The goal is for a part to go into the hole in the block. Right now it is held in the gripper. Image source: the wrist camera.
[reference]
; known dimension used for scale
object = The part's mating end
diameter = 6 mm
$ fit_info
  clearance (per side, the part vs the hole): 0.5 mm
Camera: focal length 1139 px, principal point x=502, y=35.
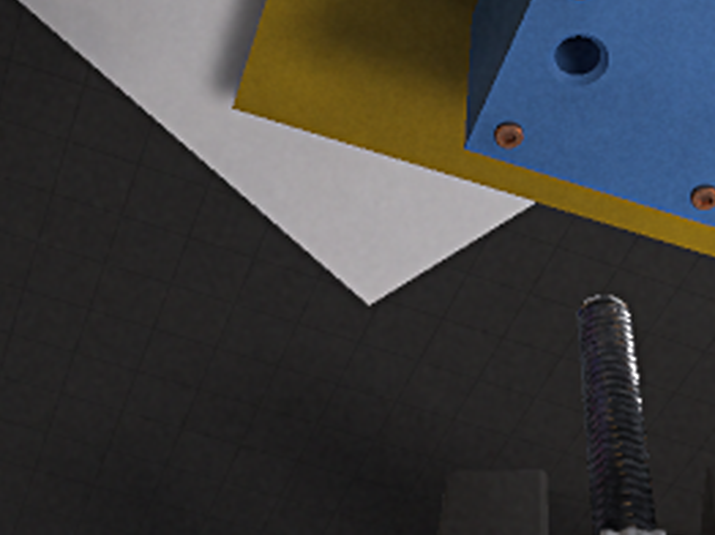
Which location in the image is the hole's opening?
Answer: x=577, y=60
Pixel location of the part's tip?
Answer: x=603, y=313
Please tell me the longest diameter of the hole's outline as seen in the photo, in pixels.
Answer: 47 px
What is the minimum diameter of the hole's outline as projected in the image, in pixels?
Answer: 39 px
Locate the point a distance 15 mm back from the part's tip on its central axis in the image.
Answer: x=614, y=420
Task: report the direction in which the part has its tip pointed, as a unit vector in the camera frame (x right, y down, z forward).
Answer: [0.01, -0.51, 0.86]
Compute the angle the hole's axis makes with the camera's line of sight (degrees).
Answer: 32°
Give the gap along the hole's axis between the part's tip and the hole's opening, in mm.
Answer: 53 mm
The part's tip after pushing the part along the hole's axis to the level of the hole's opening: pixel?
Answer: x=578, y=62
